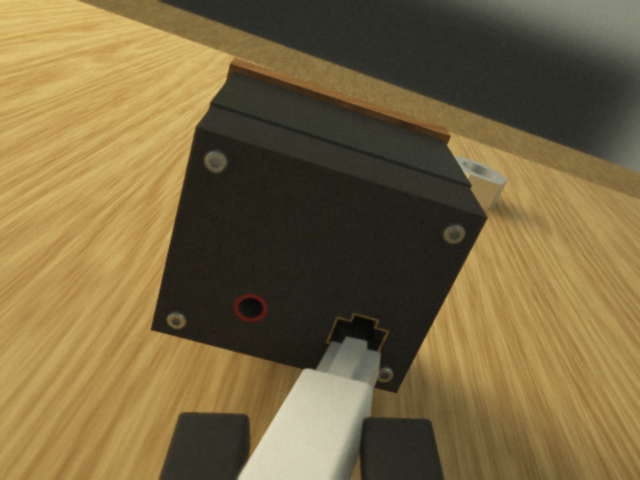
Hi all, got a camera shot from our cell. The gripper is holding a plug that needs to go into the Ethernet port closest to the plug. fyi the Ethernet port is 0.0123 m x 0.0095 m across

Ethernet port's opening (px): [357, 336]
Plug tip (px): [355, 358]
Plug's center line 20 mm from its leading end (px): [328, 414]
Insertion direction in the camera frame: [0.01, -0.47, 0.88]
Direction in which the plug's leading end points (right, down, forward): [0.32, -0.38, 0.87]
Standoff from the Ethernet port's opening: 4.4 mm
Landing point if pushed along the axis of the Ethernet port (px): [354, 346]
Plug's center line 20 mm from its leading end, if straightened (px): [359, 423]
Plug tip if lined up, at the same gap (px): [358, 348]

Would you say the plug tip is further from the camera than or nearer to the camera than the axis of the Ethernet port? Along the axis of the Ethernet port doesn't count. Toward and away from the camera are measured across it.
Further

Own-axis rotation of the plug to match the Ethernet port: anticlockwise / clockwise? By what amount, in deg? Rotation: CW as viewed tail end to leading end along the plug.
16° clockwise

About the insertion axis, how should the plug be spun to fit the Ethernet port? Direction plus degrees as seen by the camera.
CW 16°

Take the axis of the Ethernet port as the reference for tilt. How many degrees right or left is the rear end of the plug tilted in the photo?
18° left.

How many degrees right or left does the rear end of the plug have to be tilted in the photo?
18° right.

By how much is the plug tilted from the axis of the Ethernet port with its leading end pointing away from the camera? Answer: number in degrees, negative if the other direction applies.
6

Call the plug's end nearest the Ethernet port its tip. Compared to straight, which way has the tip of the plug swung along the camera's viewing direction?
Away from the camera
